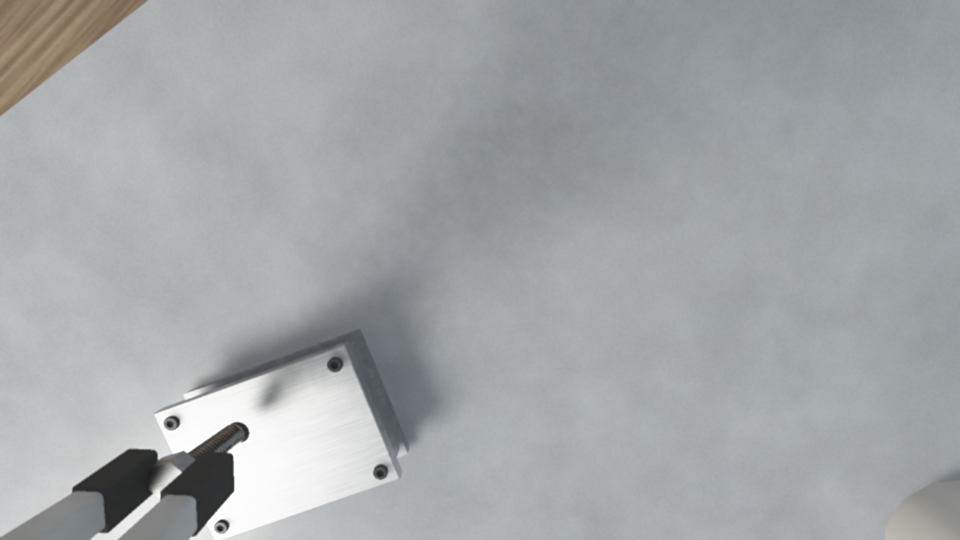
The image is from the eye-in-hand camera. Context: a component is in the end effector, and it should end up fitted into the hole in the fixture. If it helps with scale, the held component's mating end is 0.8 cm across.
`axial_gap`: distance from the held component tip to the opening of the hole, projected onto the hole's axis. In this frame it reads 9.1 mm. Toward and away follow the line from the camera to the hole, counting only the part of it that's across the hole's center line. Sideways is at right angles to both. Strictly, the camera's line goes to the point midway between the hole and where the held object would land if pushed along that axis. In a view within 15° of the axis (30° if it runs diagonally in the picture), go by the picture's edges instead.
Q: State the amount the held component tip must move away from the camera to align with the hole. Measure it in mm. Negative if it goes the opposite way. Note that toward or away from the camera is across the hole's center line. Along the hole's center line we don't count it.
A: +5.3
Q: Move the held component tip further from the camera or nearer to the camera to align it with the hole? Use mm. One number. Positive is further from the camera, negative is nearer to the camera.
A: +5.3
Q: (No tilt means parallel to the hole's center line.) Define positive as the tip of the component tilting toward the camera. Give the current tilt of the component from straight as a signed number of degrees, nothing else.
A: 2.4
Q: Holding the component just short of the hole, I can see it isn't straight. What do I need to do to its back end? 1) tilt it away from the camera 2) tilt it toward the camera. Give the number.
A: 2
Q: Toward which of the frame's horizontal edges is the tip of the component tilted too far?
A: Toward the bottom edge
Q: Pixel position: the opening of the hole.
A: (238, 432)
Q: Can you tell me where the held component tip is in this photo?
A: (233, 434)
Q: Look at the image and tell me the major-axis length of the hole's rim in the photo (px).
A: 24 px
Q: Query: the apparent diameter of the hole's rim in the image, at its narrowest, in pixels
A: 21 px
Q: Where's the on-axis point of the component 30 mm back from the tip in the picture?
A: (169, 481)
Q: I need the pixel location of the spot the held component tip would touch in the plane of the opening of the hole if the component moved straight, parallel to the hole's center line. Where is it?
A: (246, 422)
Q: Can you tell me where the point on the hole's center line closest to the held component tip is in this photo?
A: (224, 445)
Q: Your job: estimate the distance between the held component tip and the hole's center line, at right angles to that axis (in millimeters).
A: 5.3 mm
